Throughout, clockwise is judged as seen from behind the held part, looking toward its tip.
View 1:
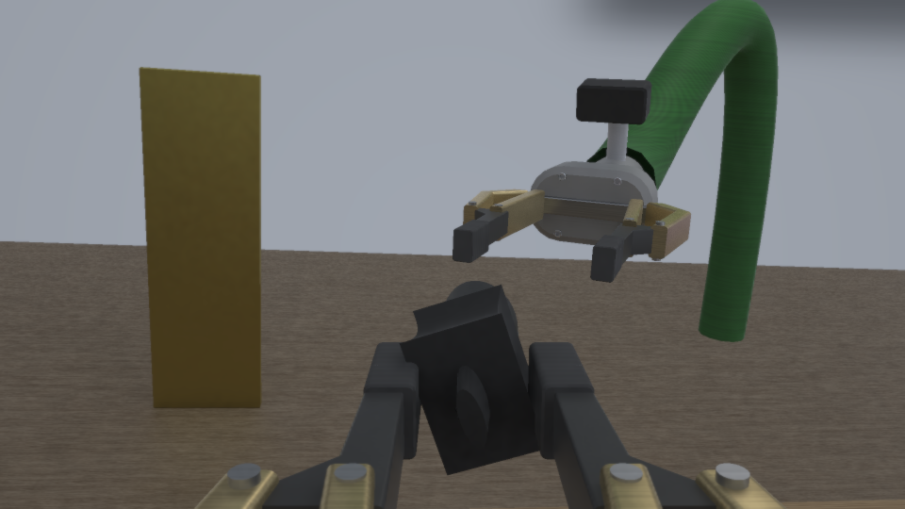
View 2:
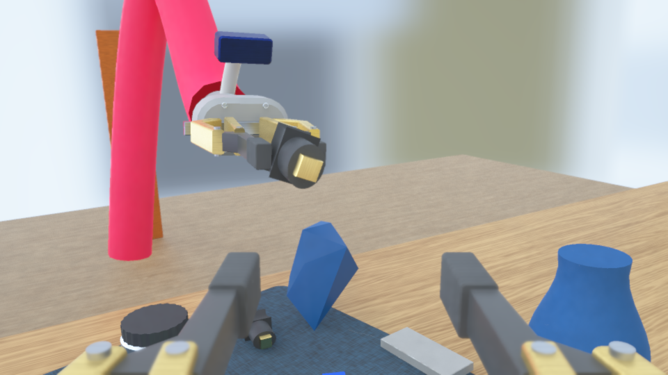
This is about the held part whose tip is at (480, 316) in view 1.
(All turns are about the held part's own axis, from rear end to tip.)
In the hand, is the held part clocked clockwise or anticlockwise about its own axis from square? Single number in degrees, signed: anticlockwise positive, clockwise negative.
18
